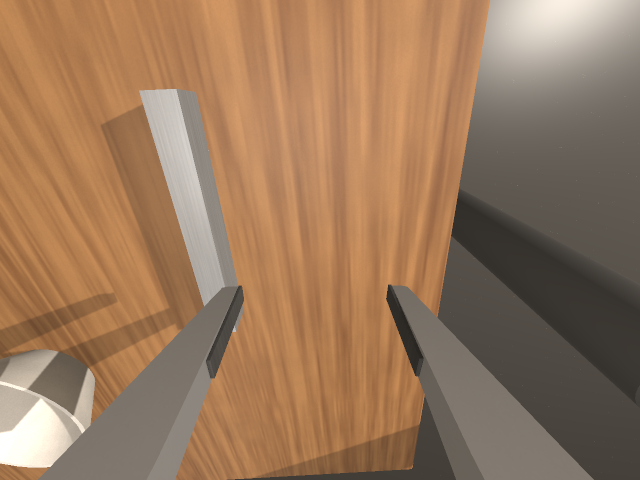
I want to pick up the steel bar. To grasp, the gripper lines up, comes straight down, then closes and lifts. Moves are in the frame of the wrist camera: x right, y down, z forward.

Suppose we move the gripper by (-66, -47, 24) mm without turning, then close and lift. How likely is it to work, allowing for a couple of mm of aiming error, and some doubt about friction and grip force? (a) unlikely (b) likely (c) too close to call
c

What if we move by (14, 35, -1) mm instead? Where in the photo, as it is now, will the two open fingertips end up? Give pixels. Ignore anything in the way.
(275, 374) and (419, 372)

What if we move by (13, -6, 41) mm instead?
(285, 268) and (390, 267)
